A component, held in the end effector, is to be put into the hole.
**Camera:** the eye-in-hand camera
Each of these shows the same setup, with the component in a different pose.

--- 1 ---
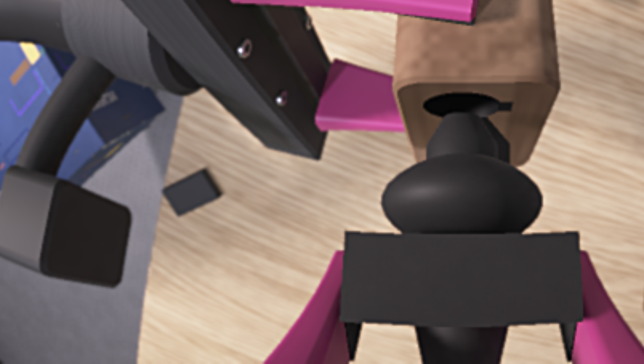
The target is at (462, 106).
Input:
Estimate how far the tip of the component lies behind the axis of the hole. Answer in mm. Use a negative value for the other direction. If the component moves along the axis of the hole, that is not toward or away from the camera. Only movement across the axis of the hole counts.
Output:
0.0
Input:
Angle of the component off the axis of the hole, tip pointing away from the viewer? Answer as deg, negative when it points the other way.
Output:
0
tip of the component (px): (462, 119)
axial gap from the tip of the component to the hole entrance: 2.9 mm

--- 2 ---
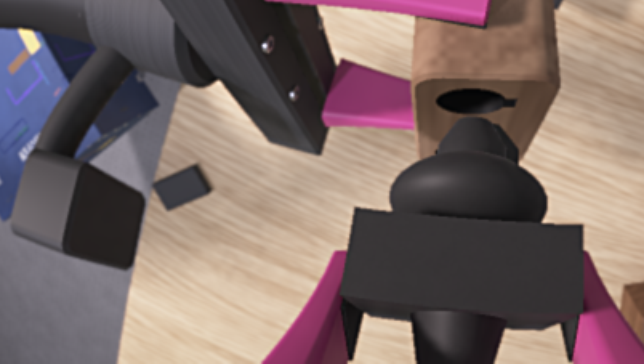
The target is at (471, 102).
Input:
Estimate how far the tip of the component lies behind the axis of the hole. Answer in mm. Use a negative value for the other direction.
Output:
-7.7
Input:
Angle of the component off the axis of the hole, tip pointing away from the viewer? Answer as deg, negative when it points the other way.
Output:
6
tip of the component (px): (474, 124)
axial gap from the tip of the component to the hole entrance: 8.6 mm

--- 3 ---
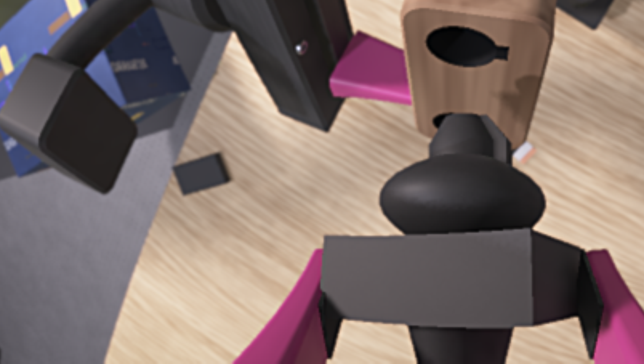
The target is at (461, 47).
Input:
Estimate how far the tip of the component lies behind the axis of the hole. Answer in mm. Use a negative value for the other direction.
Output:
0.2
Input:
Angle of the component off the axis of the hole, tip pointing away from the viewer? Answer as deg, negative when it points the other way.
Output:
-6
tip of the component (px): (464, 119)
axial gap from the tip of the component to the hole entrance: 18.1 mm

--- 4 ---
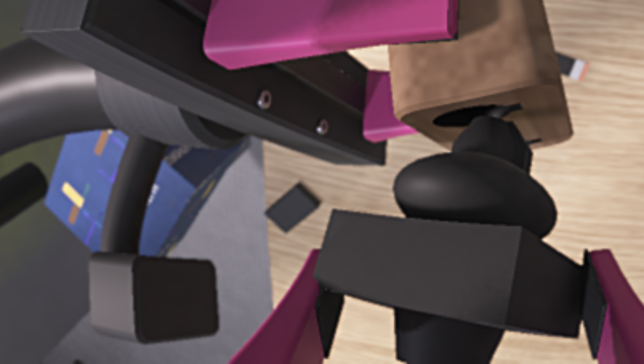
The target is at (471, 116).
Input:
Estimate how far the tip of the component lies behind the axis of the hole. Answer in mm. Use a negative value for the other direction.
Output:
2.8
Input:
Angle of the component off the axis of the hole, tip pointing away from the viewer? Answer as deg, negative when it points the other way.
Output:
10
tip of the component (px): (492, 123)
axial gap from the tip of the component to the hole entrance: 1.6 mm

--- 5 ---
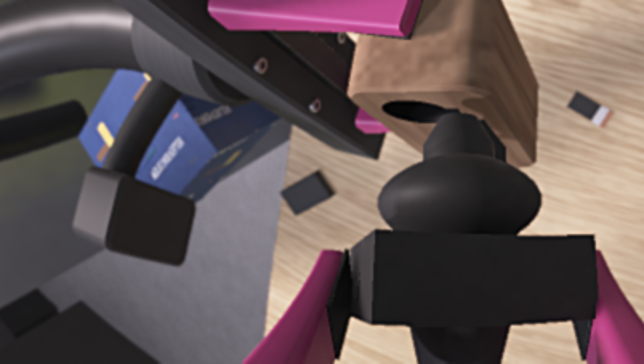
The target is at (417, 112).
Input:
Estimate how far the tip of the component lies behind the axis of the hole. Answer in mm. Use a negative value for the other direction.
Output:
-12.2
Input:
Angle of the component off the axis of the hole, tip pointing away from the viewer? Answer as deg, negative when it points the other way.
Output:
2
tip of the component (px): (458, 119)
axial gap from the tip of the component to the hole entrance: 4.4 mm

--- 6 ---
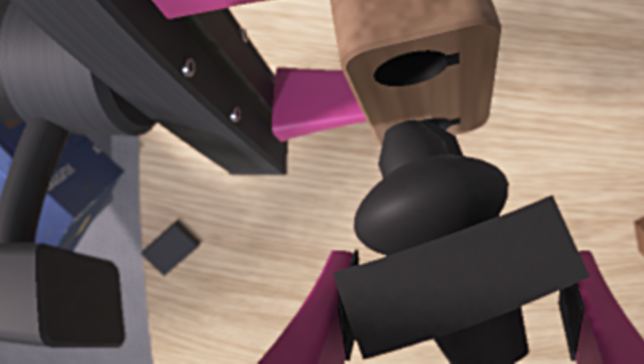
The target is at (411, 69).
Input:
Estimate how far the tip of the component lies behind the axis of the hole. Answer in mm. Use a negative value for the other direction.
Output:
2.7
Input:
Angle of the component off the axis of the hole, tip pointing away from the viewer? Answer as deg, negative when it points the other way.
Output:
0
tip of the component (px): (402, 128)
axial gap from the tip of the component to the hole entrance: 12.1 mm

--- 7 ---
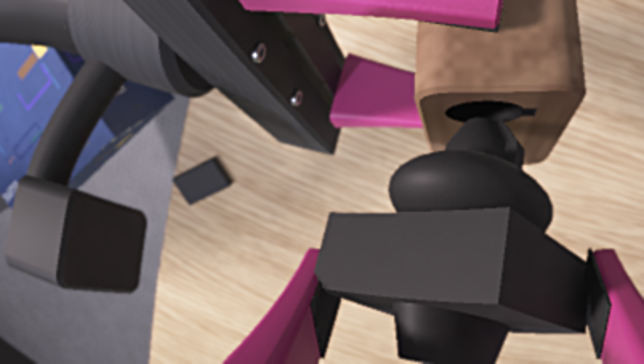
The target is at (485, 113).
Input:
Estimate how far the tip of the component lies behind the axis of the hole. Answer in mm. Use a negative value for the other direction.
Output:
6.7
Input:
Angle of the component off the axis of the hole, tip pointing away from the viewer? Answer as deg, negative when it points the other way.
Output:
11
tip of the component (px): (483, 126)
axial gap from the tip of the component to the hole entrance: 1.1 mm

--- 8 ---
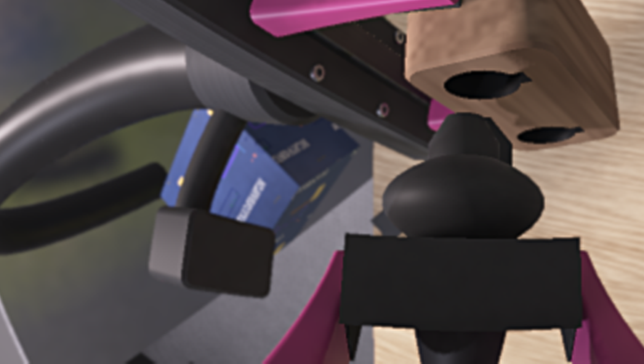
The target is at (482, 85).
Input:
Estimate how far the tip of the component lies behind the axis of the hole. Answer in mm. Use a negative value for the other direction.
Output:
-1.7
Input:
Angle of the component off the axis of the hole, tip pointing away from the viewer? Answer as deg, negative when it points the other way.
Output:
-2
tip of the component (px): (464, 118)
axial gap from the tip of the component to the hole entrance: 8.3 mm
